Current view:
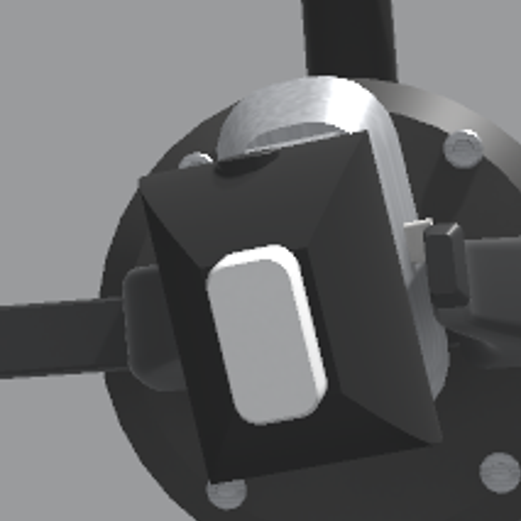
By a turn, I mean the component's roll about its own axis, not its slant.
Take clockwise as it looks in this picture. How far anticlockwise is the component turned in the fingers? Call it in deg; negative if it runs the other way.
+7
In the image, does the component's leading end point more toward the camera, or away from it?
Toward
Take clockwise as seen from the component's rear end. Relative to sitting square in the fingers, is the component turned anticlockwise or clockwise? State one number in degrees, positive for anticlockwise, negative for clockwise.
-7
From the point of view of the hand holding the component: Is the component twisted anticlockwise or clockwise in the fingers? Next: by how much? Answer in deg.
Clockwise, 7 degrees
